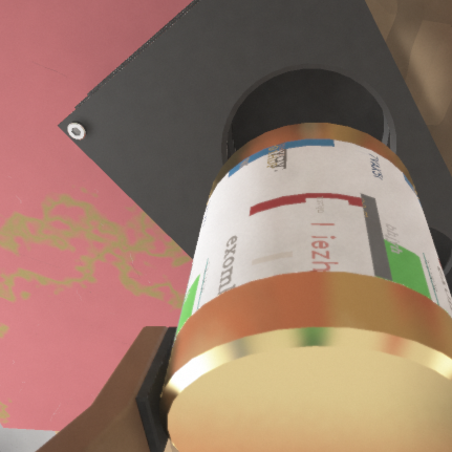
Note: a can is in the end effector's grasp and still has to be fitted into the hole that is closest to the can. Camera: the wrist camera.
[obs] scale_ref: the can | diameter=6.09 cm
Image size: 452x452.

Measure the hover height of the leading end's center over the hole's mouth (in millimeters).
51 mm

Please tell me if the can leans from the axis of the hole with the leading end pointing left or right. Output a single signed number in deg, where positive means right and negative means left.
0

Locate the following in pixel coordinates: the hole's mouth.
(307, 155)

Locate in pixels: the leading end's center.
(310, 217)

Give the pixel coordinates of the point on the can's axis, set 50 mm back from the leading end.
(315, 352)

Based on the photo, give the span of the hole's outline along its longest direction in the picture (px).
165 px

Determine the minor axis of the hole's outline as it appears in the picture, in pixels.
153 px

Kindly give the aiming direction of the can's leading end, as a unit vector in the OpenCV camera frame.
[0.04, -0.70, 0.71]

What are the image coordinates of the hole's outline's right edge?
(390, 151)

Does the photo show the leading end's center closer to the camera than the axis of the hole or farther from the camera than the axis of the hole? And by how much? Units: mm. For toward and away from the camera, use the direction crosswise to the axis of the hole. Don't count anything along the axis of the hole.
closer, 5 mm

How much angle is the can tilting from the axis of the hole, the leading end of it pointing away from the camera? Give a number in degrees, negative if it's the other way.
-3

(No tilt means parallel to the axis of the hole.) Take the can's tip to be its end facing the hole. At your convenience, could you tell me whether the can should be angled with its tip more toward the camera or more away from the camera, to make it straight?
Away

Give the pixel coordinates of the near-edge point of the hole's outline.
(305, 70)
